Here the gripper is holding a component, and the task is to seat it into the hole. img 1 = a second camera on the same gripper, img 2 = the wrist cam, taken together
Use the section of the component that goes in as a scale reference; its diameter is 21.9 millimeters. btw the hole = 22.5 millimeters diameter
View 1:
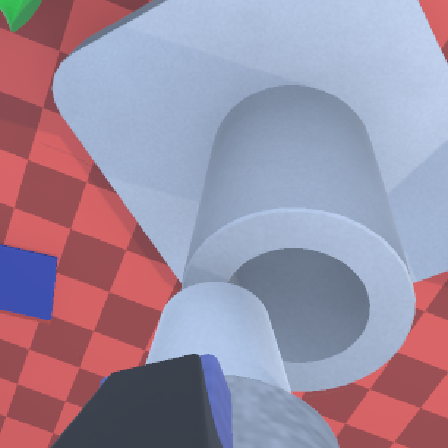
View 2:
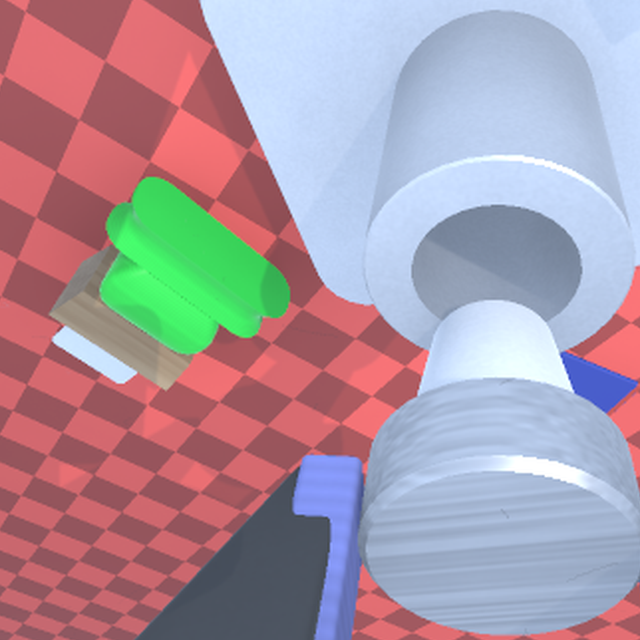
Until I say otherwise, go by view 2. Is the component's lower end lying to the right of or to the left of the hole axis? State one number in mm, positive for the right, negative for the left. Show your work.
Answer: Tip at (492, 348), hole at (495, 274)
Gap along the axis ≈ 1.0 mm
Pushed straight in, it lands at (492, 343)
Its miss has a component of 4.0 px to the left
Scale that way ≈ 7.26 px/mm
Offset = 4.0 / 7.26 = 0.6 mm
Answer: -0.6
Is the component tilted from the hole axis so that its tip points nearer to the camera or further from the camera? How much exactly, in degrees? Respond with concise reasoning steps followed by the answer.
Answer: If it were straight, the component would be seen about 46° from end-on
It's seen about 40° from end-on
Its rear end leans 46 - 40 = 6° nearer to the camera, so its tip points further from the camera
Answer: further, 6°
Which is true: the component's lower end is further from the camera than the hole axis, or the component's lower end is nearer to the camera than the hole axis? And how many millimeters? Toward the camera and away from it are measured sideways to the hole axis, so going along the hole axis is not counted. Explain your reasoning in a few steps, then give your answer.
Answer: View 2: tip at (492, 348), hole at (495, 274)
View 1: tip at (214, 326), hole at (295, 308)
Let g be the gap along the axis, d the offset away from view 2's camera, and s the offset to the right in view 2
s ≈ -0.6 mm
In view 2 it looks 10.6 mm out along the axis: 0.64 g + 0.77 d = 10.6
In view 1 it looks -12.6 mm across the axis (right is positive): -0.96 d + 0.28 s = -12.6
Solving: g = 1.0 mm, d = 13.0 mm
Answer: further, 13.0 mm
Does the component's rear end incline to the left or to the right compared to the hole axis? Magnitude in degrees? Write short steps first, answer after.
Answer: Tip at (492, 348)
30 mm back along its center line: (499, 521)
If it were straight, that would be at (494, 536)
The difference has a component of 4.6 px to the right
At about 9.0 px/mm, that's 4.6 / 9.0 = 0.5 mm
Its rear end leans asin(0.5 / 30) = 1° that way, so its tip points to the left
Answer: right, 1°
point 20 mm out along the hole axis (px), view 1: (299, 427)
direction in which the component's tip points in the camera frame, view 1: [0.00, -0.37, 0.93]
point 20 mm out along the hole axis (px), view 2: (497, 388)
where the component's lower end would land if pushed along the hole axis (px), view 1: (215, 321)
